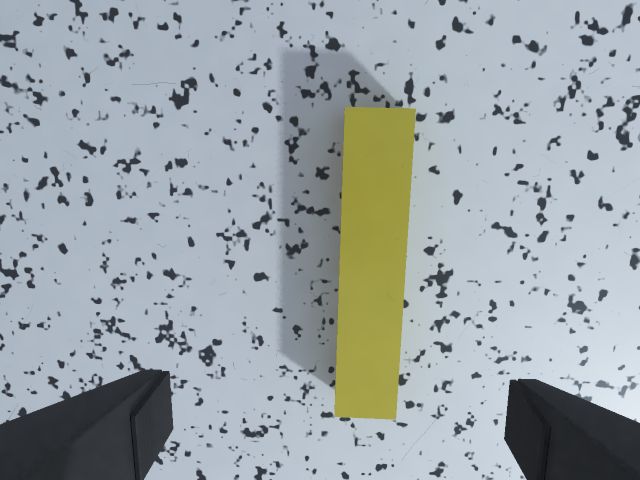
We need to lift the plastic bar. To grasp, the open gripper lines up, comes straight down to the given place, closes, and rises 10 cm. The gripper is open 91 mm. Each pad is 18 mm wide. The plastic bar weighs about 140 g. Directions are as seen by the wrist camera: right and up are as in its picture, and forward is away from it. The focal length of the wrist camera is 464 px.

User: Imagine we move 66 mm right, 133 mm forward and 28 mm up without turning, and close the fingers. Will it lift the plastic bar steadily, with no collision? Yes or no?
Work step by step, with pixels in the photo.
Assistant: Open fingertips: (365, 269) and (529, 271)
Their height above the table: 4 mm
Way in: a finger hits the plastic bar at (364, 297).
Answer: No

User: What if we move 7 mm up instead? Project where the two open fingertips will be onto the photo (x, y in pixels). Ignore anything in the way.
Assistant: (172, 374) and (506, 382)

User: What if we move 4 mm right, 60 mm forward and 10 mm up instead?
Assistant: (229, 323) and (456, 328)

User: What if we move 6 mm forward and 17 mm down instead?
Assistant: (178, 451) and (498, 462)

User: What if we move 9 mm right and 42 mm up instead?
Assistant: (205, 247) and (540, 252)

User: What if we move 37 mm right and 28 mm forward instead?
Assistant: (309, 371) and (585, 378)

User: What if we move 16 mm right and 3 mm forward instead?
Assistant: (233, 398) and (562, 407)
